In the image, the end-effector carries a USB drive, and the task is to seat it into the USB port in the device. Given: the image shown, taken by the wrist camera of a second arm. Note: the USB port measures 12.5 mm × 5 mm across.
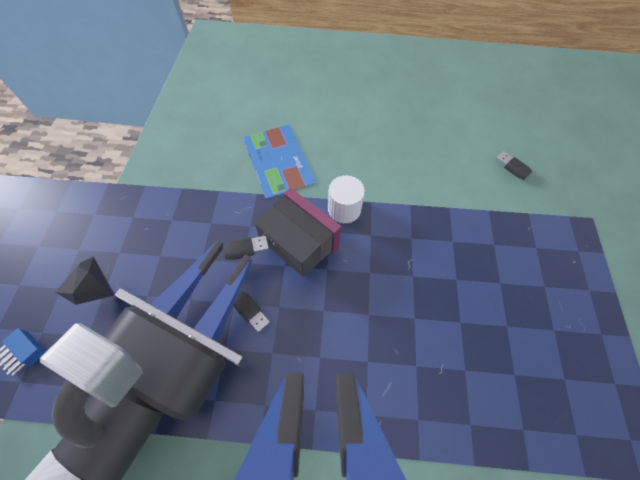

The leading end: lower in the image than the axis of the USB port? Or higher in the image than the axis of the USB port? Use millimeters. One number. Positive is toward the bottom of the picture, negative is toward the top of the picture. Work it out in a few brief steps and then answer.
Leading end at (267, 242), USB port at (269, 239)
Gap along the axis ≈ 3.3 mm
Pushed straight in, it lands at (270, 240)
Its miss has a component of 1.6 px toward the bottom of the picture
Scale that way ≈ 1.21 px/mm
Offset = 1.6 / 1.21 = 1.3 mm
=> +1.3

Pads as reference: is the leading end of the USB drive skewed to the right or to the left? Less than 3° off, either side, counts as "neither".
right

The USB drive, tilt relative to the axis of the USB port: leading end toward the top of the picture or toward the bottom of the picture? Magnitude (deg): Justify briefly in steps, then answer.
Leading end at (267, 242)
30 mm back along its center line: (230, 250)
If it were straight, that would be at (240, 267)
The difference has a component of 18.8 px toward the top of the picture
At about 1.25 px/mm, that's 18.8 / 1.25 = 15.0 mm
Its tail end leans asin(15.0 / 30) = 30° that way, so its leading end points toward the bottom of the picture
=> down, 30°

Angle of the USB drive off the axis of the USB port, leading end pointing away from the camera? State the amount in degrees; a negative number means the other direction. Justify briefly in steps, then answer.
If it were straight, the USB drive would be seen about 76° from end-on
It's seen about 89° from end-on
Its tail end leans 89 - 76 = 13° further from the camera, so its leading end points nearer to the camera
=> -13
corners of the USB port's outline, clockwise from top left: (263, 233), (274, 242), (274, 244), (264, 236)
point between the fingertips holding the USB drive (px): (234, 250)
